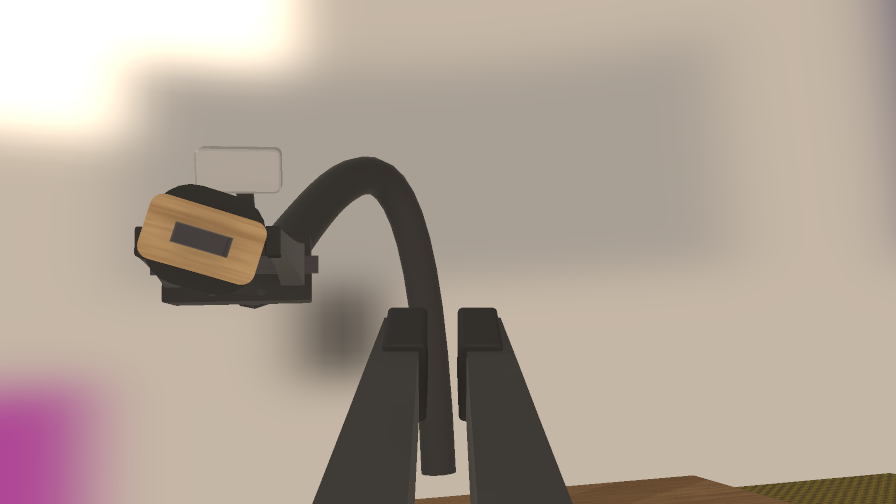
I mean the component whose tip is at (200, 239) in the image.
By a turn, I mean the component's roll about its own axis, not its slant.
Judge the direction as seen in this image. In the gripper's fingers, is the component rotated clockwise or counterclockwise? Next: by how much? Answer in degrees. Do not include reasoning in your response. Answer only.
Clockwise, 18°

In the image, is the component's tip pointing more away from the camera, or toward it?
Toward

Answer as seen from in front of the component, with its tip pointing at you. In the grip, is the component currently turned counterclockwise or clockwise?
Clockwise

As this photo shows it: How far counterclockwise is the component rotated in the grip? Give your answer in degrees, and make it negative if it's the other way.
-18
